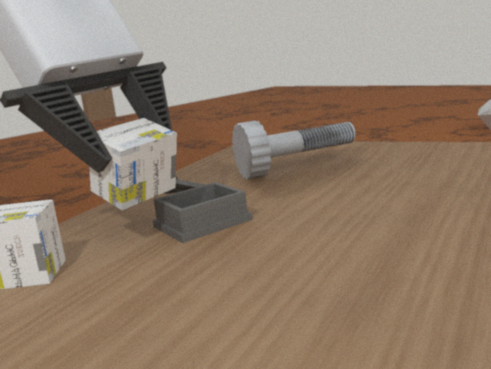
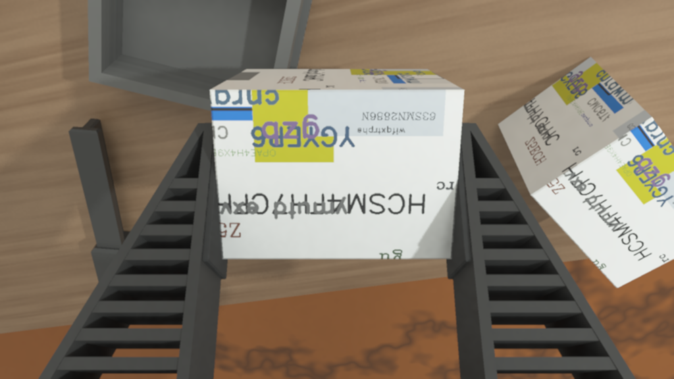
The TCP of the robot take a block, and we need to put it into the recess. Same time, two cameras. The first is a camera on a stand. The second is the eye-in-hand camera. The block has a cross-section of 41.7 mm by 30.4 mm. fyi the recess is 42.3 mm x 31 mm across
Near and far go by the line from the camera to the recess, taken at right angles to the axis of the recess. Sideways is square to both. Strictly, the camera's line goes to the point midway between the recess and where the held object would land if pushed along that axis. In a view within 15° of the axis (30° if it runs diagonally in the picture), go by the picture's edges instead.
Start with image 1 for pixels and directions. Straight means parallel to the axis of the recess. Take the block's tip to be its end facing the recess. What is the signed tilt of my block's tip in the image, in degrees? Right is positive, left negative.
-8.0°

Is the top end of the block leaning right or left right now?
Right

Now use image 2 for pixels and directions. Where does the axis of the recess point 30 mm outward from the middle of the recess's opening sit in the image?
[147, 84]

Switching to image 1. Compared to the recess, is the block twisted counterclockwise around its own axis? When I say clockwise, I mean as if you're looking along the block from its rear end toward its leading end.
Yes

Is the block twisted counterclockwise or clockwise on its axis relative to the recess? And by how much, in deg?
Counterclockwise, 14.6 degrees

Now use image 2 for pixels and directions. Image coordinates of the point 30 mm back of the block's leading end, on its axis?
[337, 166]

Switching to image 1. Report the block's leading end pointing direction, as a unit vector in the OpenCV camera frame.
[-0.09, 0.88, 0.47]

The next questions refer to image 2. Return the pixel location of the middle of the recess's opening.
[190, 35]

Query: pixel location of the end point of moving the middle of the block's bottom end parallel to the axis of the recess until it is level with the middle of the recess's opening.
[338, 111]

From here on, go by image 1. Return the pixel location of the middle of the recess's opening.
[199, 195]

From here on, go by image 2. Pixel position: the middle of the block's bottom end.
[337, 133]

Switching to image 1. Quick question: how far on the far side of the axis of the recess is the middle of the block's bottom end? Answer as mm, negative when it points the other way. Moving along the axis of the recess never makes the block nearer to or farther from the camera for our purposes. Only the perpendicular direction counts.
-7.3

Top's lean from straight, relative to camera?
14.1° toward the camera.

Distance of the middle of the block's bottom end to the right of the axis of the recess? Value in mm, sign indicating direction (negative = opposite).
-40.3

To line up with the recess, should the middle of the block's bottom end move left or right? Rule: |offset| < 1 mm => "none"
Right

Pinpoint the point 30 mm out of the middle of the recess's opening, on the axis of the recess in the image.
[193, 150]

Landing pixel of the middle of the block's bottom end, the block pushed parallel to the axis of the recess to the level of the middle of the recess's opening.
[137, 207]

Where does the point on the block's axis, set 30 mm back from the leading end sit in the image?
[133, 145]

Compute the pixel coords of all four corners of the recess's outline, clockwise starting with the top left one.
[159, 198], [214, 183], [238, 191], [181, 208]

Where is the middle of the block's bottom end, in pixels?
[134, 189]
